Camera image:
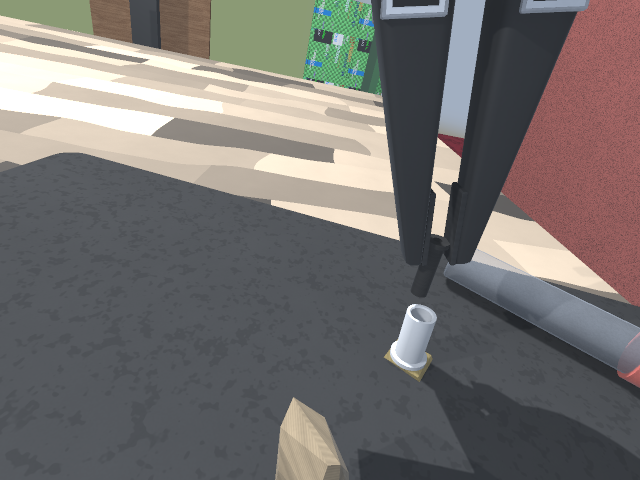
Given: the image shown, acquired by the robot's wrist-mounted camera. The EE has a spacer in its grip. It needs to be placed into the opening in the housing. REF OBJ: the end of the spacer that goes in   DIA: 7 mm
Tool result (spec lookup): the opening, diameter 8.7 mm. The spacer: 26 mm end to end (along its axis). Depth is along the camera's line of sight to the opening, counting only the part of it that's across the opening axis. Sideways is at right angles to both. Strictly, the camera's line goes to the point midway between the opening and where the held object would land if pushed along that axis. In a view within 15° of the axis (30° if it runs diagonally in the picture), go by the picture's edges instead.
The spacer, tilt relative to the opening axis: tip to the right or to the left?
Left
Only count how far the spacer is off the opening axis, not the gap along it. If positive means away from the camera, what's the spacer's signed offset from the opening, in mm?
+4.3 mm
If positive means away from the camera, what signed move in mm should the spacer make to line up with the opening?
-4.3 mm
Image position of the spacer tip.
(418, 292)
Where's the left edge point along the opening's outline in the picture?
(411, 310)
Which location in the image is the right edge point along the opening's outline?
(432, 317)
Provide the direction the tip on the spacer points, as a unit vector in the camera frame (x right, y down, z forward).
[-0.15, 0.87, 0.47]
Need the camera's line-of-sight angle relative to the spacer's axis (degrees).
57
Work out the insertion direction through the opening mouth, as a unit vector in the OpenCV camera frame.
[-0.11, 0.87, 0.47]
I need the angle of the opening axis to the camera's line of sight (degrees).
53
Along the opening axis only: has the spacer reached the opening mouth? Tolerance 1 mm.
No
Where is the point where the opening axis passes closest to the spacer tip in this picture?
(426, 301)
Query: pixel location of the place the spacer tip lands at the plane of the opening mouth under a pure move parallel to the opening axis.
(414, 304)
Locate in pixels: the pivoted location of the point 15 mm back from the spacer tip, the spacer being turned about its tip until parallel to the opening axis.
(427, 262)
